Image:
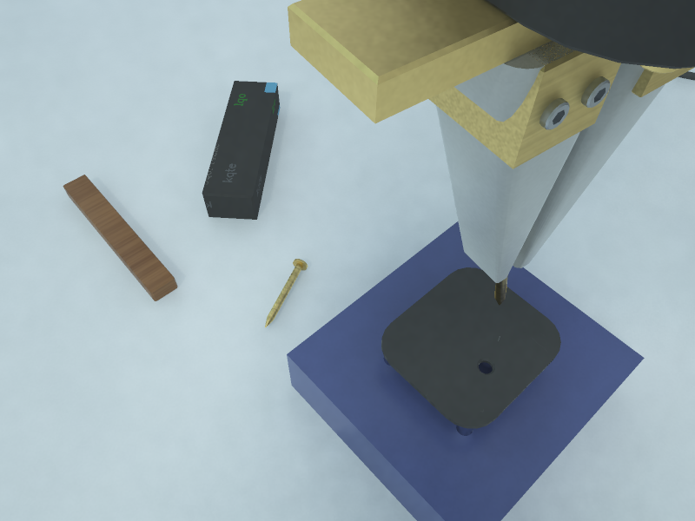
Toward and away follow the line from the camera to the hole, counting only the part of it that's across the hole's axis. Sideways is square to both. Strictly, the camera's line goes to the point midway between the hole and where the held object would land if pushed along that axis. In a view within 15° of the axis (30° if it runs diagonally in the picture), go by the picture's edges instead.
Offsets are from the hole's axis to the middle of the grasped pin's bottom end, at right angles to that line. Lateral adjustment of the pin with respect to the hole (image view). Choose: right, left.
Right
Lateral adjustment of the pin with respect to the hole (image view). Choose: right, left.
Right
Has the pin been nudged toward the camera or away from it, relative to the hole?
Away from it
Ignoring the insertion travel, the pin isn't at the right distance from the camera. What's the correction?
Bring it closer to the camera.
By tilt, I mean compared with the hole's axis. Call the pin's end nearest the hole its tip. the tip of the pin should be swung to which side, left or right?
left
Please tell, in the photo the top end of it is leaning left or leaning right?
left
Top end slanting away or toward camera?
toward
